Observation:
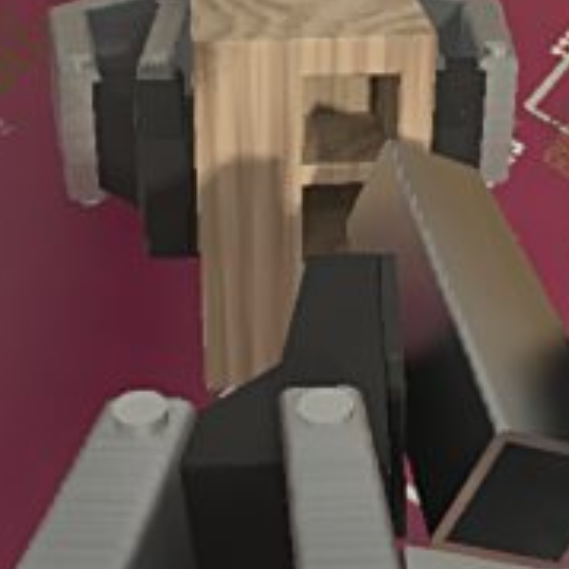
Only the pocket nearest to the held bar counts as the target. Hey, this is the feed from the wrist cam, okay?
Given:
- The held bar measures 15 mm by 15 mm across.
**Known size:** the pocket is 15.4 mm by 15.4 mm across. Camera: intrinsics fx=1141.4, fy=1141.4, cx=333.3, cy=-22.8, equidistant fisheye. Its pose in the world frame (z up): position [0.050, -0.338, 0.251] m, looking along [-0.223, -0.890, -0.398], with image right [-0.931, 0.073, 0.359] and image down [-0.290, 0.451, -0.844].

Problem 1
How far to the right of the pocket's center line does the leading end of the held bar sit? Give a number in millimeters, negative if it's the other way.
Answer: 5
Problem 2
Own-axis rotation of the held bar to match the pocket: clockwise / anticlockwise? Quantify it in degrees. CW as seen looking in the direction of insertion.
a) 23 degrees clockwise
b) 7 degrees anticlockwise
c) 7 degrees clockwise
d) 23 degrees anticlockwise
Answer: d
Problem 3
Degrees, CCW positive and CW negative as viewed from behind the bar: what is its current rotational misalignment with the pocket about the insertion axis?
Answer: -23°
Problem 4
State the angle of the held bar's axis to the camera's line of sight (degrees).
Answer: 29 degrees
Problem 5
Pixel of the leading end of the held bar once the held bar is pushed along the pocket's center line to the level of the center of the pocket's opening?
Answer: (381,119)
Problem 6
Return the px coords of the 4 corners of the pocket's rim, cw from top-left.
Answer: (303,79), (400,75), (397,162), (303,166)
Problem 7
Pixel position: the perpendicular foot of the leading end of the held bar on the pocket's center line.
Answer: (378,203)
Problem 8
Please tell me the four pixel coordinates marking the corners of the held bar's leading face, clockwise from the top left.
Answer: (386,137), (483,171), (438,260), (343,229)
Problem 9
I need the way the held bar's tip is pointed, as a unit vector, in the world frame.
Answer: [-0.03, -0.98, -0.20]
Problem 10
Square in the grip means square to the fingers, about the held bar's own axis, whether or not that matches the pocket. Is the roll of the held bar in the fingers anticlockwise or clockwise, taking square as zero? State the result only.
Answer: Clockwise
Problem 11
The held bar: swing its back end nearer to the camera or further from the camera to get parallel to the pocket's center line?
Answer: Further
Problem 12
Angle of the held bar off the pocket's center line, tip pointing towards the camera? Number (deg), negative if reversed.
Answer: -3
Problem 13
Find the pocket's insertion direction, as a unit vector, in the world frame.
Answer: [0.00, -0.99, -0.16]
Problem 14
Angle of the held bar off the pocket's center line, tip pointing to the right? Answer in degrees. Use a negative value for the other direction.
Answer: 0
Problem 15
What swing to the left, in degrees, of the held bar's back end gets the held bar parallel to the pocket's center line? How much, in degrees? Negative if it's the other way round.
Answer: 0
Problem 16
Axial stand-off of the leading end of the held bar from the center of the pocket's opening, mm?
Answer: 27 mm
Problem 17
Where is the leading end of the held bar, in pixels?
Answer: (413,200)
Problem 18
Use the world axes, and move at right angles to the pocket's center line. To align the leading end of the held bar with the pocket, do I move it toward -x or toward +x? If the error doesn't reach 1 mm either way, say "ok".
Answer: +x
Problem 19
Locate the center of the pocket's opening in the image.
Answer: (351,121)
